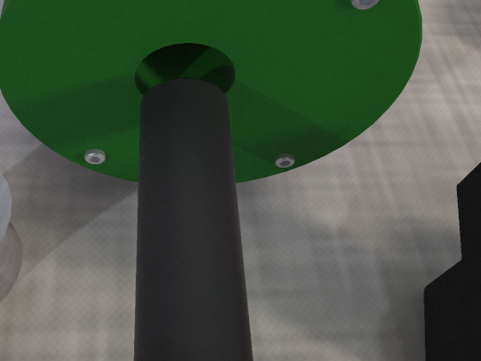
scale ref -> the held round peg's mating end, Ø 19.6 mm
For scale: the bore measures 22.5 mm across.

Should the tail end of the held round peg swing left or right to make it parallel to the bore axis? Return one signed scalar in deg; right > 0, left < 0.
+1

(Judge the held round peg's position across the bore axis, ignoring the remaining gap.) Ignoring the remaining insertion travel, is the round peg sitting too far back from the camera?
Yes.

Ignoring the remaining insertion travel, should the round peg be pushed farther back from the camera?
No.
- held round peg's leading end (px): (183, 99)
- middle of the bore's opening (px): (185, 78)
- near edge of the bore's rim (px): (183, 43)
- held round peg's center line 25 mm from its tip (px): (187, 199)
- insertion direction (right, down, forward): [-0.04, -0.79, 0.61]
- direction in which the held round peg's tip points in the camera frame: [-0.02, -0.79, 0.61]
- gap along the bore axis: 3.1 mm
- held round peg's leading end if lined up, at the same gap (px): (185, 88)
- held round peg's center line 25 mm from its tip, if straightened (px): (190, 199)
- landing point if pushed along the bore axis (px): (183, 89)
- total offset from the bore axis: 3.9 mm
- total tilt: 1°
